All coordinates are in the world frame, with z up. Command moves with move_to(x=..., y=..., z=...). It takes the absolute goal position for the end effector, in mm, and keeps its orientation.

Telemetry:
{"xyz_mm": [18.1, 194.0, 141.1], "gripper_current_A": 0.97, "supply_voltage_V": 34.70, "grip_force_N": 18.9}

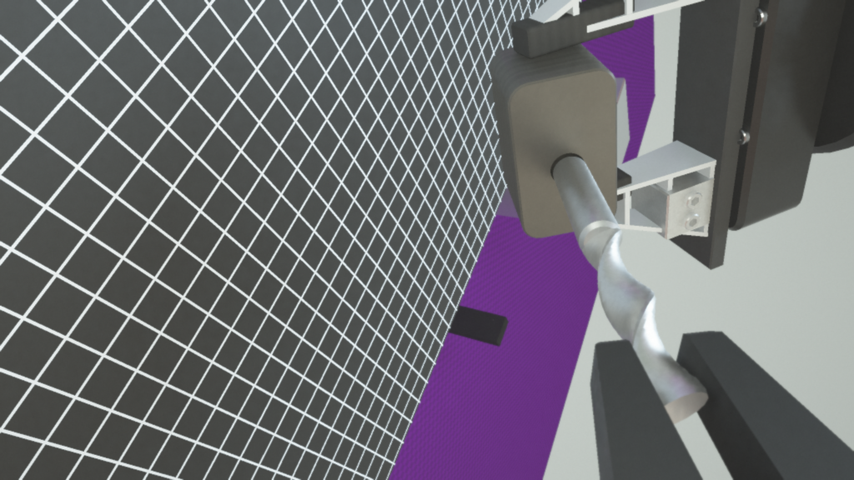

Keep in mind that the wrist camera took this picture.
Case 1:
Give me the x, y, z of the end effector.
[18.1, 194.0, 141.1]
